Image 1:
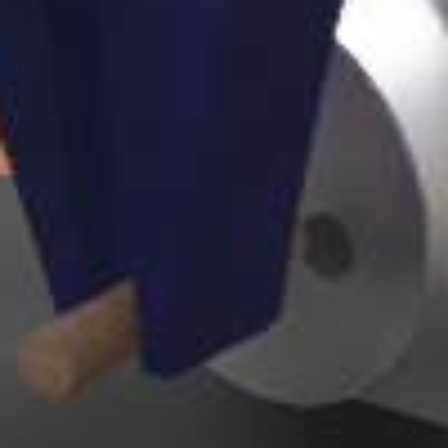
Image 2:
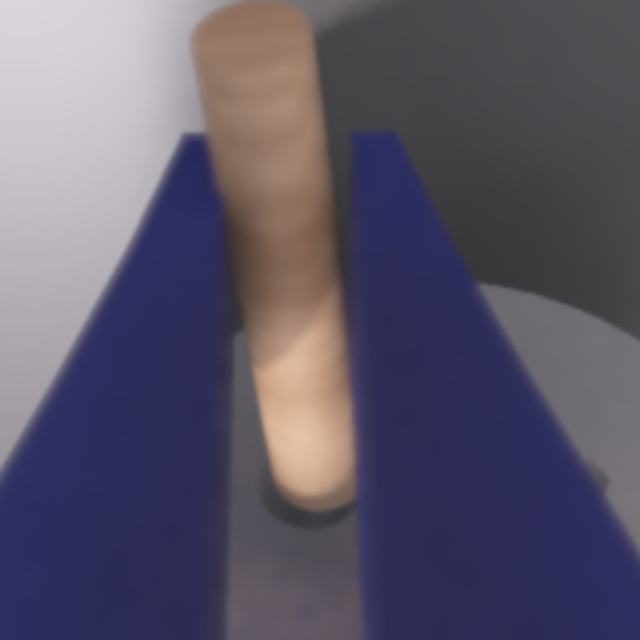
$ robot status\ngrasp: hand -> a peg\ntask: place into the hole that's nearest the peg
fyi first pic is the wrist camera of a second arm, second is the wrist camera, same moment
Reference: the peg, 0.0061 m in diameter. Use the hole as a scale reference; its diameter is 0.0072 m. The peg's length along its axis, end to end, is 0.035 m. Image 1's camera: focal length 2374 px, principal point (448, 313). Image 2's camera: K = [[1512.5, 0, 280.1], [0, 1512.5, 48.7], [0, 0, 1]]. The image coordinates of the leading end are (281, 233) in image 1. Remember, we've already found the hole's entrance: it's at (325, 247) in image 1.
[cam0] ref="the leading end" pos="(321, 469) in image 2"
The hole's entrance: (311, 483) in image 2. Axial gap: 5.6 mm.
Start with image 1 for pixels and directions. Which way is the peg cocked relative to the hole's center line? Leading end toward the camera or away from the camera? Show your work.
If it were straight, the peg would be seen about 47° from end-on
It's seen about 41° from end-on
Its rear end leans 47 - 41 = 6° toward the camera, so its leading end points away from the camera
=> away

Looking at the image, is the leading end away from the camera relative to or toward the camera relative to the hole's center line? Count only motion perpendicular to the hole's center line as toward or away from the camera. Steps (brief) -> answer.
Image 1: leading end at (281, 233), hole at (325, 247)
Image 2: leading end at (321, 469), hole at (311, 483)
Let g be the gap along the axis, d the offset away from image 1's camera, and s the offset downward in image 1
s ≈ -3.0 mm
In image 1 it looks 3.3 mm out along the axis: 0.72 g + 0.7 d + 0.01 s = 3.3
In image 2 it looks 0.7 mm across the axis (right is positive): 0.86 d - 0.51 s = 0.7
Solving: g = 5.6 mm, d = -1.0 mm
=> toward
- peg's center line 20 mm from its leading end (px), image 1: (151, 306)
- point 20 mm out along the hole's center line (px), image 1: (184, 314)
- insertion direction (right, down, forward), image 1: [0.61, -0.33, 0.72]
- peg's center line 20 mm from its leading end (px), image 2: (284, 244)
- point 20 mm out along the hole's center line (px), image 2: (311, 273)
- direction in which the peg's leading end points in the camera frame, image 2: [0.12, 0.79, 0.60]
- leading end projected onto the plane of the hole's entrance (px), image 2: (321, 523)
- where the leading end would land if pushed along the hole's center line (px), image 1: (318, 215)

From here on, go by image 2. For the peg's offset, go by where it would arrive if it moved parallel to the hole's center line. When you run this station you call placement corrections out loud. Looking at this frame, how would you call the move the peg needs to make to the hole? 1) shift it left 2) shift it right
1

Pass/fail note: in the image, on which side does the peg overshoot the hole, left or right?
Right
